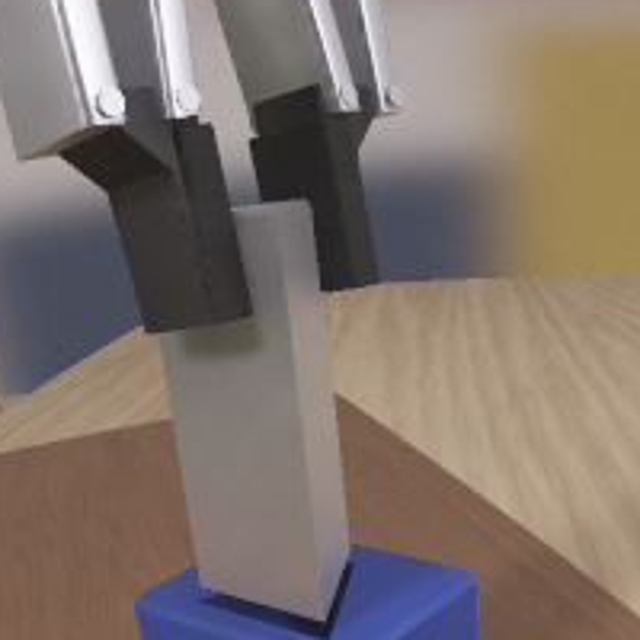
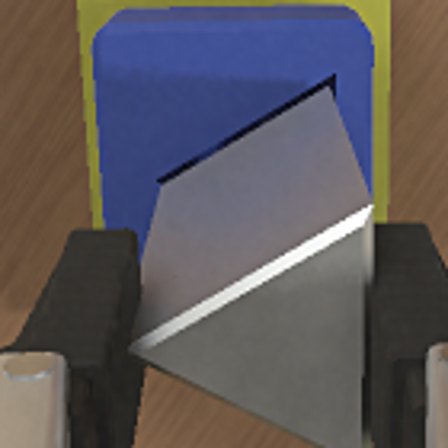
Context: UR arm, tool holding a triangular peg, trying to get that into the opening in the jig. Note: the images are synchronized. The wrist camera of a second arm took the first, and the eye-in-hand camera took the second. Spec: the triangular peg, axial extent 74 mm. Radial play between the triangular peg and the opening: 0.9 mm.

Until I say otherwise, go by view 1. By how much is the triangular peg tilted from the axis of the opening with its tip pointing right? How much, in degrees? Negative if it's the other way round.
0
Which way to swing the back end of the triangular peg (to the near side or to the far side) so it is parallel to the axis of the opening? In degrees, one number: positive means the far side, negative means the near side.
0
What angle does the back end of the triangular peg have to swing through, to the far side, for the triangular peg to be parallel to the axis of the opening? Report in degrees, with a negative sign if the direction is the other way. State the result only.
0
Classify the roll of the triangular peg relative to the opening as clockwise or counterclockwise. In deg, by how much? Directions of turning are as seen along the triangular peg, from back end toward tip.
0°
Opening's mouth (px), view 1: (292, 599)
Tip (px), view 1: (292, 589)
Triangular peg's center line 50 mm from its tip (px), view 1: (259, 339)
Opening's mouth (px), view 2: (275, 178)
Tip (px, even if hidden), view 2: (273, 181)
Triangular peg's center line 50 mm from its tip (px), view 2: (281, 278)
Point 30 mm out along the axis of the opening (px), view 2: (278, 229)
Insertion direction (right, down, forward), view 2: [-0.03, -0.33, 0.94]
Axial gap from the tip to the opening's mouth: 2 mm
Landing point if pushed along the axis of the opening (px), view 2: (273, 178)
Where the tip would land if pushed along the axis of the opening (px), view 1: (293, 598)
